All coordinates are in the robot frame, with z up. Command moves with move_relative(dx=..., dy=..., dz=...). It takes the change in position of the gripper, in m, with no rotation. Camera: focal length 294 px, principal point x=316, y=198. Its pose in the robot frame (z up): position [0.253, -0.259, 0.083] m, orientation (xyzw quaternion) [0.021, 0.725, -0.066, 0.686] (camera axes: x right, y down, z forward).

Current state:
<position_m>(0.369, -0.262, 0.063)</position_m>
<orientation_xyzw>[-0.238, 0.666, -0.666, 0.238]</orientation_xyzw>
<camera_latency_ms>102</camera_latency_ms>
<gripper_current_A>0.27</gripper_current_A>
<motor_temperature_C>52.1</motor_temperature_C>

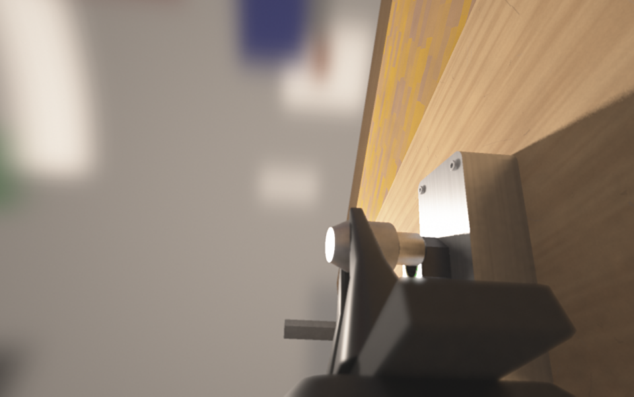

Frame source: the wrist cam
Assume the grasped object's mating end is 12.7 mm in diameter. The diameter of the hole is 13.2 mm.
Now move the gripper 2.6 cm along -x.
move_relative(dx=-0.026, dy=0.000, dz=0.000)
